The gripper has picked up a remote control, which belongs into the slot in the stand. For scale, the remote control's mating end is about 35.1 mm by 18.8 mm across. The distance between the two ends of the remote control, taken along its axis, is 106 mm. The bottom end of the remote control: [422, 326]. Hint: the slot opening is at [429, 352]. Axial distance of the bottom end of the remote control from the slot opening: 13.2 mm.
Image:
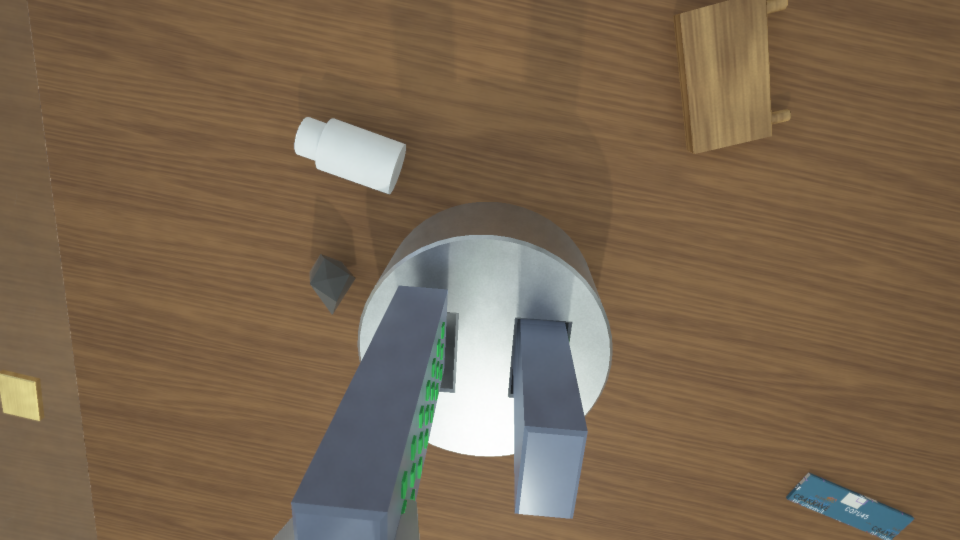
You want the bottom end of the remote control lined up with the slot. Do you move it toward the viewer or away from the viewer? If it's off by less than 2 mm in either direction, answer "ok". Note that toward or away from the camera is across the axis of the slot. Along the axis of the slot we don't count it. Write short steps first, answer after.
Tip at [422, 326], slot at [429, 352]
Gap along the axis ≈ 13.2 mm
Pushed straight in, it lands at [427, 311]
Its miss has a component of 38.3 px toward the viewer
Scale that way ≈ 2.06 px/mm
Offset = 38.3 / 2.06 = 18.6 mm
So: Away
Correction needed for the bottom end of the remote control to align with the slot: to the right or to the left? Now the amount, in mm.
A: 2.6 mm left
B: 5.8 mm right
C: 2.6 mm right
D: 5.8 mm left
B
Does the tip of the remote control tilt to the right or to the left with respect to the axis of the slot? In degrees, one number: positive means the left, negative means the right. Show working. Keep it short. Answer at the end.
Tip at [422, 326]
50 mm back along its center line: [396, 405]
If it were straight, that would be at [396, 405]
The difference has a component of 0.0 px to the right
At about 3.31 px/mm, that's 0.0 / 3.31 = 0.0 mm
Its back end leans asin(0.0 / 50) = 0° that way
So: 0
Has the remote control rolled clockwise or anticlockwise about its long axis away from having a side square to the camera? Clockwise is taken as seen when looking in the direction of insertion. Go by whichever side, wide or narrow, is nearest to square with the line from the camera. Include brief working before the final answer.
Across its tip, its midline runs from [402, 325] to [443, 328]
Square to the camera, that would run from [402, 320] to [442, 333]
So it's rolled about 15° anticlockwise
So: Anticlockwise
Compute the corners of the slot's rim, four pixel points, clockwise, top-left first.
[405, 311], [455, 315], [452, 390], [405, 386]
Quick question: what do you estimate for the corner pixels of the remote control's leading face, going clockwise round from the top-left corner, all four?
[402, 287], [445, 290], [441, 364], [401, 360]
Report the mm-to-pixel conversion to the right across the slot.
2.3
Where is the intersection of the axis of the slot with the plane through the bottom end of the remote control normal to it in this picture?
[425, 369]
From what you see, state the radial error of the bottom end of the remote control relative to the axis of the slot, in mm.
19.5 mm
